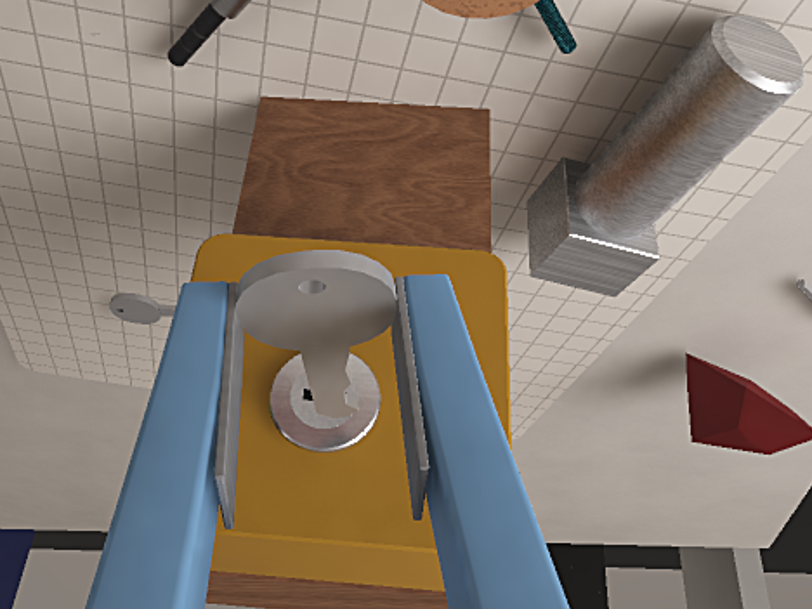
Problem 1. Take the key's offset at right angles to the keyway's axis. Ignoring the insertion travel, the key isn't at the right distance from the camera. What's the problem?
It's too close to the camera.

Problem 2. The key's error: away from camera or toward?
Toward the camera.

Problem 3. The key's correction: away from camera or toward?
Away from the camera.

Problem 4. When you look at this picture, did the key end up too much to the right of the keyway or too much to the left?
right

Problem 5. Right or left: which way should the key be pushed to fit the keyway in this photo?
It should be pushed to the left.

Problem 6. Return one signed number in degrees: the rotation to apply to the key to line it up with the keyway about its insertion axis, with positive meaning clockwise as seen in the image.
8.1

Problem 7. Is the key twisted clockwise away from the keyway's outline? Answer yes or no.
No

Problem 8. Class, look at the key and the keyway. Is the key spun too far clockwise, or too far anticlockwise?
anticlockwise

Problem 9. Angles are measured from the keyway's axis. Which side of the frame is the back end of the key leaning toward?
Left
